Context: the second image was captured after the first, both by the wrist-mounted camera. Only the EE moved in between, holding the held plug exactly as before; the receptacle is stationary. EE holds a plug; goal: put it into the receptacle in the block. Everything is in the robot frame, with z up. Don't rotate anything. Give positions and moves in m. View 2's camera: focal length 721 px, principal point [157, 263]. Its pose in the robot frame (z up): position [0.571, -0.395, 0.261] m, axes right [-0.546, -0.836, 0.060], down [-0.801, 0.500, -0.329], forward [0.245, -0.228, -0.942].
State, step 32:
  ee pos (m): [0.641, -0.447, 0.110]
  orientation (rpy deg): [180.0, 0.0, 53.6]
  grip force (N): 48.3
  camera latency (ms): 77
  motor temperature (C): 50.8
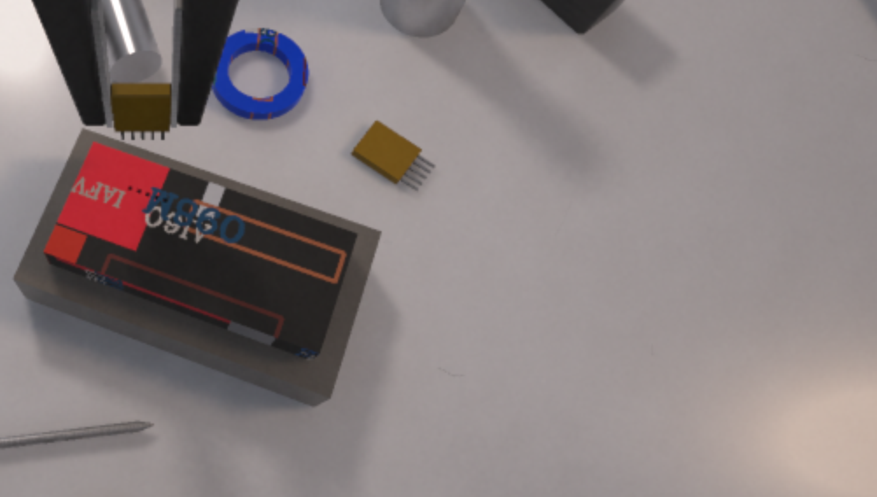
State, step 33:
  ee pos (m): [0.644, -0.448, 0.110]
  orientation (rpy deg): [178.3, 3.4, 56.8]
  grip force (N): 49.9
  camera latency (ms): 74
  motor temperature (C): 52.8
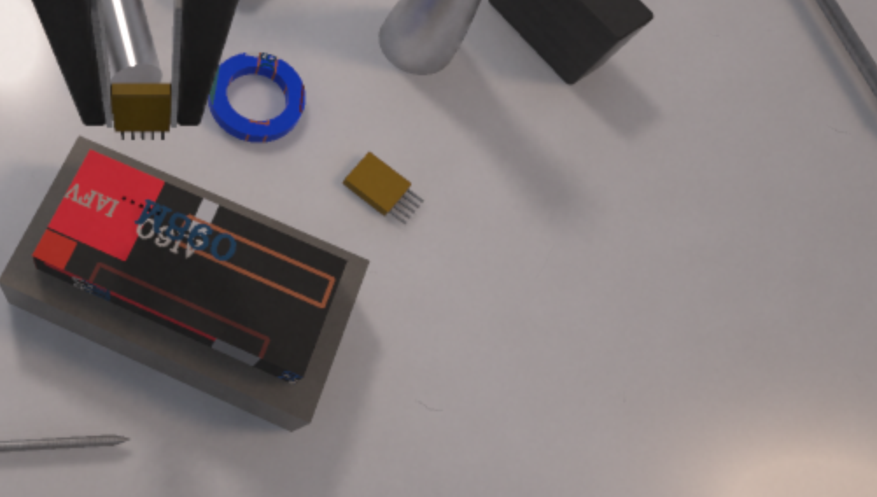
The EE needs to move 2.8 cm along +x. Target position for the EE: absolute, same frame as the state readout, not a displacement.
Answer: [0.672, -0.448, 0.110]
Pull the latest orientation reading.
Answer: [178.3, 3.4, 56.8]
